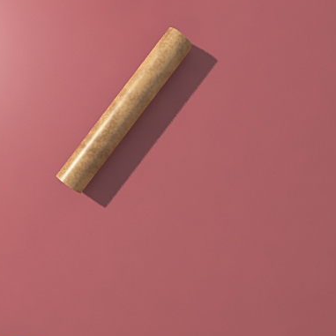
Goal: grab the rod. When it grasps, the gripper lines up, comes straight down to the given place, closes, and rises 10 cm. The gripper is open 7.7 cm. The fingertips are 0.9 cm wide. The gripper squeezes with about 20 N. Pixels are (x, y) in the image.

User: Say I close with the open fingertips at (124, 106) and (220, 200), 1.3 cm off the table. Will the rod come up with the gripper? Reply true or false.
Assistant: false
